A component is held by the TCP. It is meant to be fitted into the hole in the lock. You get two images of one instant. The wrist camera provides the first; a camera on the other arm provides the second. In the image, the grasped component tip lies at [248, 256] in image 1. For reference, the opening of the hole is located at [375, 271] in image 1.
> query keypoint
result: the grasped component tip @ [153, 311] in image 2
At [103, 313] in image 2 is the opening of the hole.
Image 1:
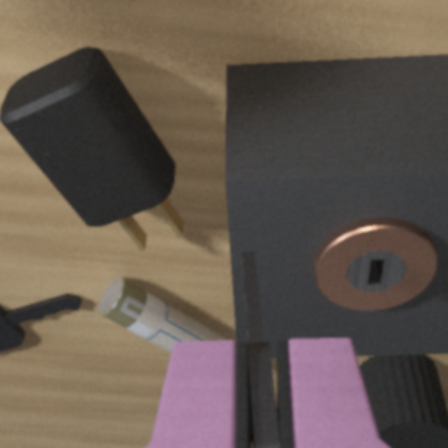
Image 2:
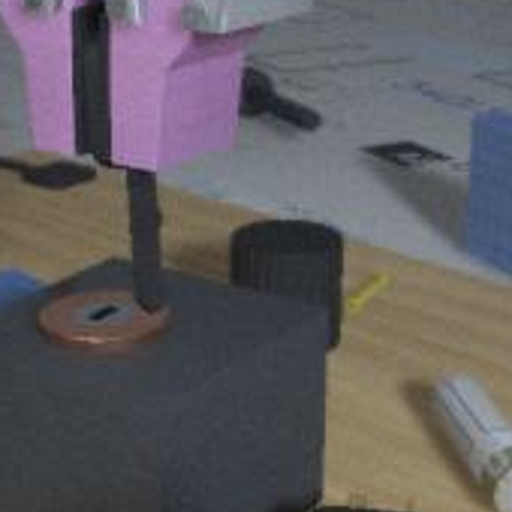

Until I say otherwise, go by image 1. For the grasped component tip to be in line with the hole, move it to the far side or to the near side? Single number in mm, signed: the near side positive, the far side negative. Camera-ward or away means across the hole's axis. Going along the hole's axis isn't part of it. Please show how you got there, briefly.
Image 1: leading end at [248, 256], hole at [375, 271]
Image 2: leading end at [153, 311], hole at [103, 313]
Let g be the gap along the axis, d the offset away from image 1's camera, and s the offset to the right in image 1
s ≈ -26.4 mm
In image 1 it looks -7.8 mm out along the axis: 0.73 g + 0.68 d + 0.07 s = -7.8
In image 2 it looks 0.0 mm out along the axis: 0.93 g + 0.31 d + 0.2 s = 0.0
Solving: g = 13.4 mm, d = -23.1 mm
Answer: -23.1

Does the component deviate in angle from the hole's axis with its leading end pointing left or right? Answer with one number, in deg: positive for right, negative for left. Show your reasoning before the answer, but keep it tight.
Leading end at [248, 256]
30 mm back along its center line: [259, 381]
If it were straight, that would be at [251, 381]
The difference has a component of 7.8 px right
At about 5.92 px/mm, that's 7.8 / 5.92 = 1.3 mm
Its back end leans asin(1.3 / 30) = 2° that way, so its leading end points left
Answer: -2
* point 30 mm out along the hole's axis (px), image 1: [397, 379]
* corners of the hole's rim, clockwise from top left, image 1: [370, 259], [384, 259], [380, 283], [367, 284]
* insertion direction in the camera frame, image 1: [0.01, -0.71, 0.70]
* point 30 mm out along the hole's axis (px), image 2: [98, 176]
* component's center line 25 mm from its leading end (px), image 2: [145, 179]
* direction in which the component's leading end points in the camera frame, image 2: [0.03, 0.91, 0.41]
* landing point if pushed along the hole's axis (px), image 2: [155, 378]
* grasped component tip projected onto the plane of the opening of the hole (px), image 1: [247, 211]

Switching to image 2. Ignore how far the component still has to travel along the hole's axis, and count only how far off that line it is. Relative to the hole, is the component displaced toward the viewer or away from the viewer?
Toward the viewer

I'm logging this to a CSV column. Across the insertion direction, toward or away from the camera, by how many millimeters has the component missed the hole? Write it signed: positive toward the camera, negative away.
33.9
